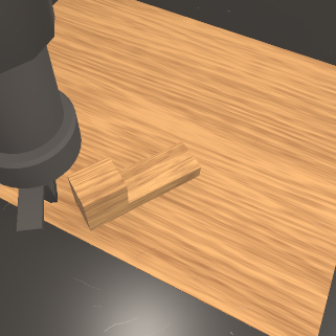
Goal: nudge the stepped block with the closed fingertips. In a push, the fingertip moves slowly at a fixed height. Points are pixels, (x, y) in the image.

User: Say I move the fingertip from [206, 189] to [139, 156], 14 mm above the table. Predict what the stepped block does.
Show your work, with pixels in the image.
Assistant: In the image, it goes mostly left.
The center of mass is at [123, 186].
The push's line passes above the center of mass.
Pushing left, above the center of mass, turns it counterclockwise.
Answer: It slides, and turns counterclockwise by about 40° (seen from above).
